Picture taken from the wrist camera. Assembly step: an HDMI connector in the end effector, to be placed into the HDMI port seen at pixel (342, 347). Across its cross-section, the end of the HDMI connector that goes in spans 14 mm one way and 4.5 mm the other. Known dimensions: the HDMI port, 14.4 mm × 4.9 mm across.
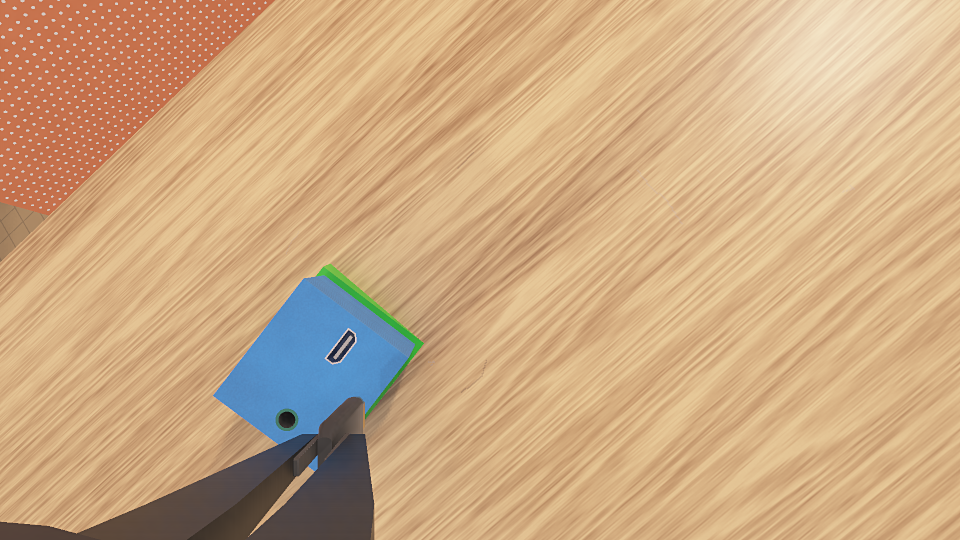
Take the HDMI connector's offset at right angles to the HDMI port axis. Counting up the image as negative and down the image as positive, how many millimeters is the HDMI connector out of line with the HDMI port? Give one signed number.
+25 mm
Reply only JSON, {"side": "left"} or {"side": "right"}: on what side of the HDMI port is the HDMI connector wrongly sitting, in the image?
{"side": "right"}
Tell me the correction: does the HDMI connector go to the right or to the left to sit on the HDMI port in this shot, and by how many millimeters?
To the left, 8 millimeters
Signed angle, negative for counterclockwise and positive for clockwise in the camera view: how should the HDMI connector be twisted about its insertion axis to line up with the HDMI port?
38°
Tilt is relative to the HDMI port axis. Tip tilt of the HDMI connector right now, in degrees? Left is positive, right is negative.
-2°
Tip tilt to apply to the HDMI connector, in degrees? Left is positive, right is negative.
+2°
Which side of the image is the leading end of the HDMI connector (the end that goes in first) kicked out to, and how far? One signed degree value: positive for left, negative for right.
-2°
